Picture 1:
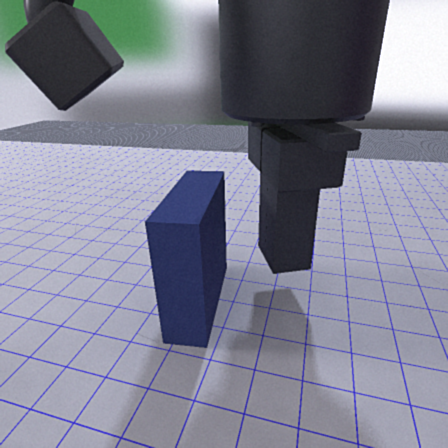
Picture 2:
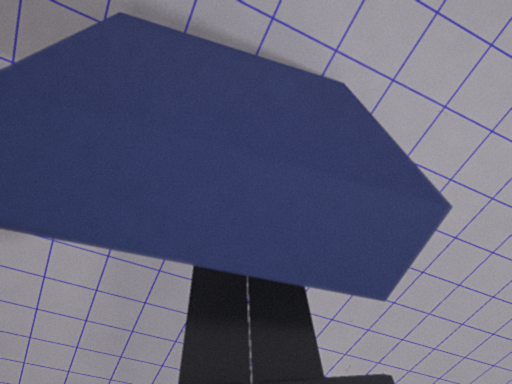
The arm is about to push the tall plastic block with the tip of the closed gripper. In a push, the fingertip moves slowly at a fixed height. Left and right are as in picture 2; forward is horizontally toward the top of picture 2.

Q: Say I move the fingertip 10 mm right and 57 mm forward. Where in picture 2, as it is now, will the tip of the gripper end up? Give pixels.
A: [286, 58]

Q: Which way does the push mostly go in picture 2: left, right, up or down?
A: up

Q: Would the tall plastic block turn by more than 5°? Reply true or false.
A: true

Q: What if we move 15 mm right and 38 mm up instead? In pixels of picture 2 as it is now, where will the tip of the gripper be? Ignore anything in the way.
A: [321, 369]

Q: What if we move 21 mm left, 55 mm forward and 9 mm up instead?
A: [139, 81]
